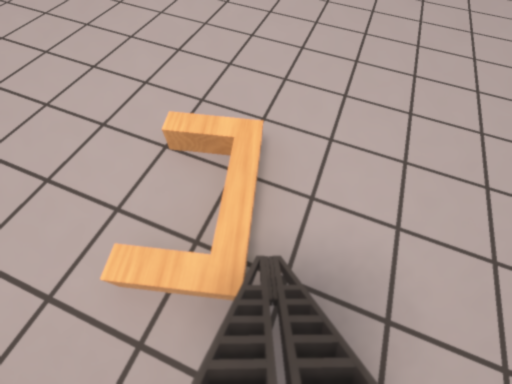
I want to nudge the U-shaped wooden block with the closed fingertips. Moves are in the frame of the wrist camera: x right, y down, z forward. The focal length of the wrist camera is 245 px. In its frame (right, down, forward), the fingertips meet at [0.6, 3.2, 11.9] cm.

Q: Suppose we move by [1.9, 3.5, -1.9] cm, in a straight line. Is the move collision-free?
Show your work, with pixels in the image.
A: Path of the gripper's tip: [268, 258] to [316, 357]
Height above the table: 1.5 cm to 1.5 cm
Nothing is in the way.
Answer: Yes.

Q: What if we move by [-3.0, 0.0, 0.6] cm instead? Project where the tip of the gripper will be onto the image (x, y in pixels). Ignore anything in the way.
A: [208, 255]

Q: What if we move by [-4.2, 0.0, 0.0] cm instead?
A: [181, 258]

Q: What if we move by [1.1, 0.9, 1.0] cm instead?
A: [288, 269]
